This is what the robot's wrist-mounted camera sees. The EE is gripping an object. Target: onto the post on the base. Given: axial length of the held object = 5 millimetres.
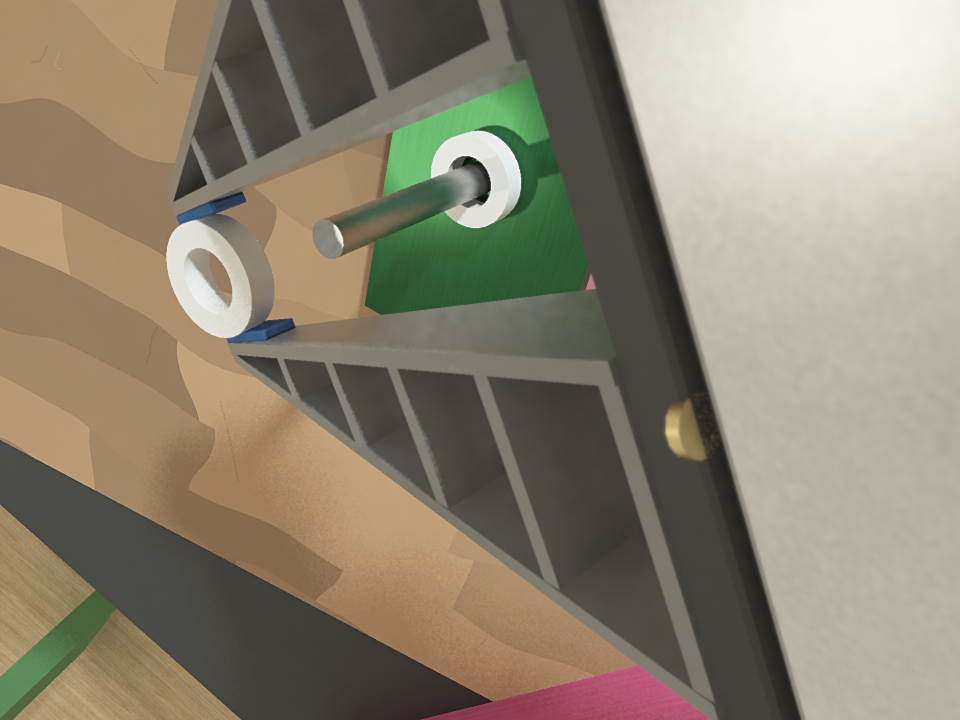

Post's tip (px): (327, 239)
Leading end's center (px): (232, 271)
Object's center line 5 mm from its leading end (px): (209, 280)
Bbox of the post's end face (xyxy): [312, 219, 343, 259]
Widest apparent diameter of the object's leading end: 120 px
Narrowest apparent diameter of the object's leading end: 73 px
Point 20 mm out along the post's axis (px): (239, 275)
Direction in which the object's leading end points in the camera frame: [0.55, -0.37, 0.75]
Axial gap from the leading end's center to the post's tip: 14.7 mm
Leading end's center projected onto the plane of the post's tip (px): (295, 246)
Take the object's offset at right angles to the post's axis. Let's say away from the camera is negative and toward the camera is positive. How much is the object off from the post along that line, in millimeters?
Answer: -8.0 mm
